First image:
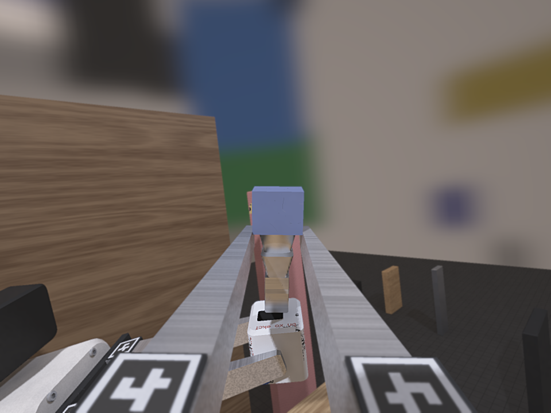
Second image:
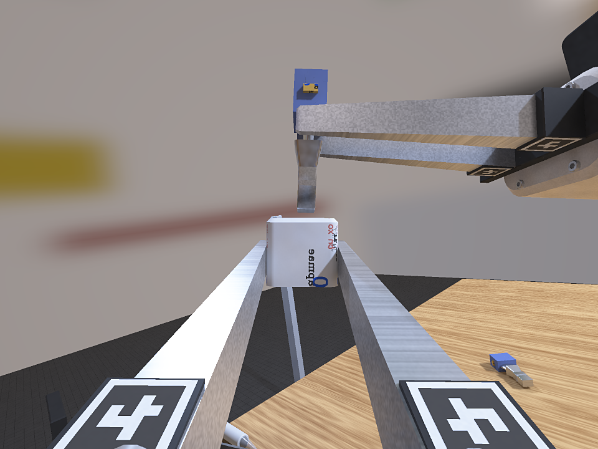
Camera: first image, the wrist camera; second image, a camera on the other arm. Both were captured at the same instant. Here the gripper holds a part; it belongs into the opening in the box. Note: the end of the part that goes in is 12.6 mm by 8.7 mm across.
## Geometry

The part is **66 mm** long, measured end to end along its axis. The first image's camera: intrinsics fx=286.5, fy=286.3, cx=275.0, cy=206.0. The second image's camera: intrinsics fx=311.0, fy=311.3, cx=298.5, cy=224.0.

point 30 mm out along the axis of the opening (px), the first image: [264, 263]
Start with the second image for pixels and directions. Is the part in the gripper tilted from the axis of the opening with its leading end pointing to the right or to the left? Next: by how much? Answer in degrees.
2° left
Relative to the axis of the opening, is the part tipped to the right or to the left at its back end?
right
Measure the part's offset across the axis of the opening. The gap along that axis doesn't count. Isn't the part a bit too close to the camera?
No
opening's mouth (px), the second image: [305, 218]
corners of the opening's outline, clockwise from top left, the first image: [258, 310], [283, 308], [283, 319], [256, 321]
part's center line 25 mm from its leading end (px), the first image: [277, 265]
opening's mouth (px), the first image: [270, 314]
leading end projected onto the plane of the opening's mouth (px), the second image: [305, 218]
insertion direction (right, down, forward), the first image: [0.11, 0.98, 0.18]
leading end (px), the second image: [305, 211]
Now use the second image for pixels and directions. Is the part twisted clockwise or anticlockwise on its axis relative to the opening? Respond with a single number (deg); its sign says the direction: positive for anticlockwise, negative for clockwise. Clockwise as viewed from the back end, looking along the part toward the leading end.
0
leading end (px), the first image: [276, 308]
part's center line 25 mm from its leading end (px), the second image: [307, 161]
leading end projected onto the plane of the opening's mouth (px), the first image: [277, 314]
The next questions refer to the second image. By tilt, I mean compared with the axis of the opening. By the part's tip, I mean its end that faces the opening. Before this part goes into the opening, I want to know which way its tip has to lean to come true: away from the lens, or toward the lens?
Away from the lens
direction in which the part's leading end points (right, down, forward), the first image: [-0.01, 0.98, 0.22]
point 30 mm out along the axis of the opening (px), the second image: [306, 155]
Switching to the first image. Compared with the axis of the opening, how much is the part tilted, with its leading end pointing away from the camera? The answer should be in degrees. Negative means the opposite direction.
2
